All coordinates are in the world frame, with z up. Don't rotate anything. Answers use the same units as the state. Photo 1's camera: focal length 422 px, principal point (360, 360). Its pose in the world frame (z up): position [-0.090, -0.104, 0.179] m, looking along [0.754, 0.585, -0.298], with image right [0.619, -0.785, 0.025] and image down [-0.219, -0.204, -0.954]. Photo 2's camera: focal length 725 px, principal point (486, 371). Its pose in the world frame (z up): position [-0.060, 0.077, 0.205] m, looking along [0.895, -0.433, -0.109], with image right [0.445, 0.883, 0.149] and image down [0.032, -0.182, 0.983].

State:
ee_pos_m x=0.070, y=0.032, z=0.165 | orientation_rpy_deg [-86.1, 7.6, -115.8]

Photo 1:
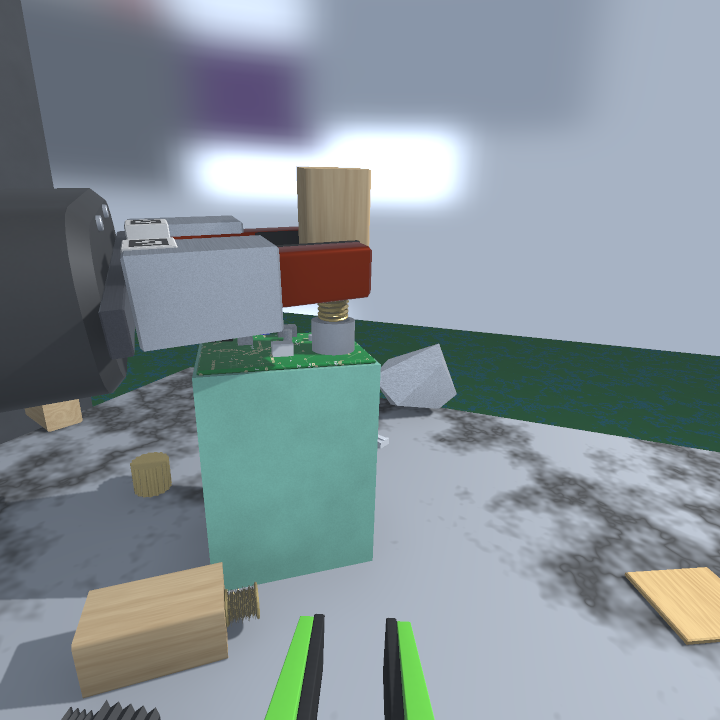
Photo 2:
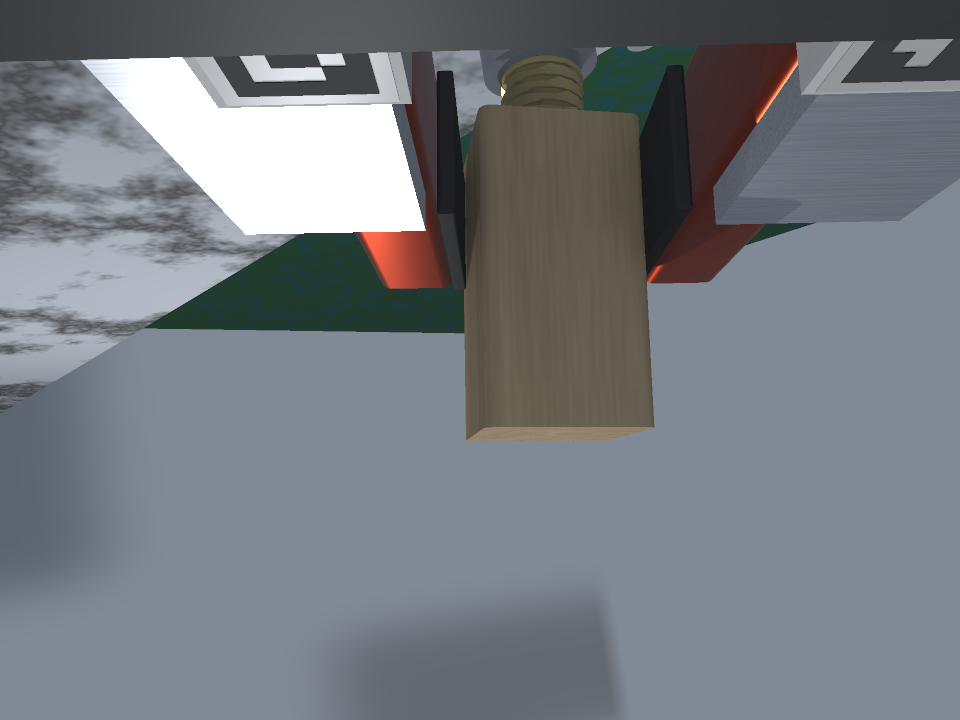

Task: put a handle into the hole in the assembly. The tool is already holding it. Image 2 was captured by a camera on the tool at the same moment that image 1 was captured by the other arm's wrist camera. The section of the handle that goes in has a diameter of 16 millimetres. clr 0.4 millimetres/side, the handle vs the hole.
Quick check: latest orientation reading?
[-86.1, 7.6, -115.8]
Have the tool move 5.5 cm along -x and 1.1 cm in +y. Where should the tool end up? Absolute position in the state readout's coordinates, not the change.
x=0.015, y=0.043, z=0.165
